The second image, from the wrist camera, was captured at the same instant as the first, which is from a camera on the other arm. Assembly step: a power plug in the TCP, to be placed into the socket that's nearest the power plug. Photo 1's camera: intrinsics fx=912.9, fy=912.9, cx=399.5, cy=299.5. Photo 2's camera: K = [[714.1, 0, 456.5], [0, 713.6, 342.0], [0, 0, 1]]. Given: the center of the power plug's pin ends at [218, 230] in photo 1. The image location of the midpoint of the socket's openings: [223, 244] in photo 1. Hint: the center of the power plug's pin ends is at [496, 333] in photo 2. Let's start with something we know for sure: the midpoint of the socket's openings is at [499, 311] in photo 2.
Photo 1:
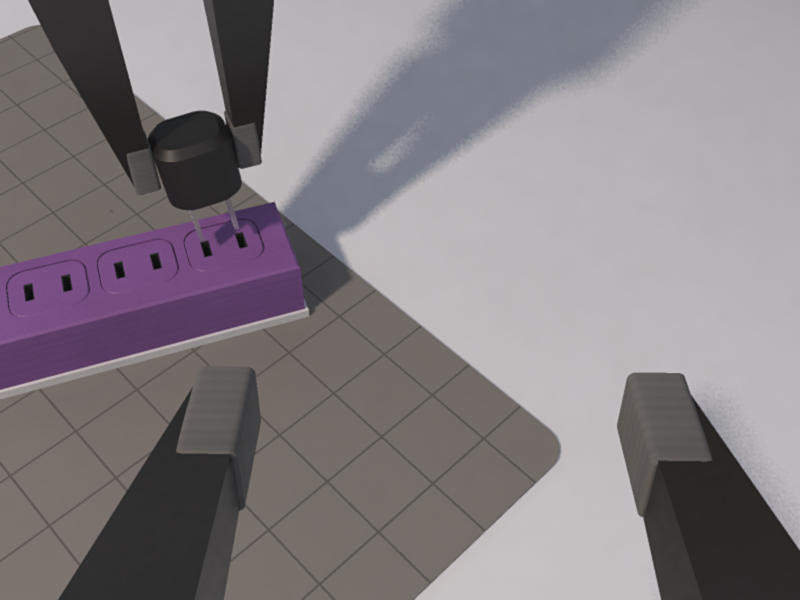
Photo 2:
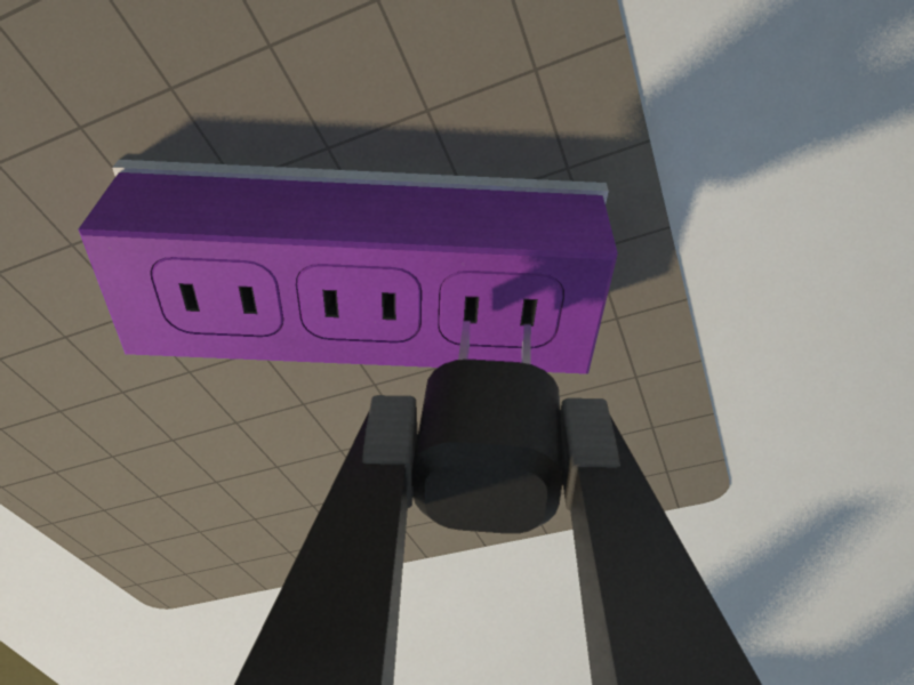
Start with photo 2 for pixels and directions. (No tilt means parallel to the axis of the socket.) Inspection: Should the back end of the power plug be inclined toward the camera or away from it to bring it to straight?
The back end should be inclined 4° away from the camera.
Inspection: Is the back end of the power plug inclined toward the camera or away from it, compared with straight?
The back end is inclined 4° toward the camera.
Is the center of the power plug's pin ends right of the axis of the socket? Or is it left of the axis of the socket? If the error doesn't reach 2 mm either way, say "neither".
neither
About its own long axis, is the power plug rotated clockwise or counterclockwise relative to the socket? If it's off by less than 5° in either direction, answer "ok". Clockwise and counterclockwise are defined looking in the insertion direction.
ok
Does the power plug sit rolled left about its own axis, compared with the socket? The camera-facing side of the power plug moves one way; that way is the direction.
Yes
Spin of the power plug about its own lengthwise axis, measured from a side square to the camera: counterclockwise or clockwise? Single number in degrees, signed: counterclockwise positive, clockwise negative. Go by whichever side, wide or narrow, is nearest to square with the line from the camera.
1
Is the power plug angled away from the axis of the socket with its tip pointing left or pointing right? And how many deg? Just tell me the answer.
4° right
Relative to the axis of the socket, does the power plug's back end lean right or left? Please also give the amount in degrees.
4° left
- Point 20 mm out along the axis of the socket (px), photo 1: [215, 204]
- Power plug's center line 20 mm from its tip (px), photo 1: [204, 187]
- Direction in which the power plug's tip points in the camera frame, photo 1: [0.08, 0.66, 0.75]
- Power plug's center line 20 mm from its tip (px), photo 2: [492, 399]
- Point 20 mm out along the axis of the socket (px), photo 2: [502, 376]
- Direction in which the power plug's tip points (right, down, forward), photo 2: [0.08, -0.63, 0.77]
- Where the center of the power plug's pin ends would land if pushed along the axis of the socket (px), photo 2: [495, 310]
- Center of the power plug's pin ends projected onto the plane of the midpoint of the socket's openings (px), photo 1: [221, 244]
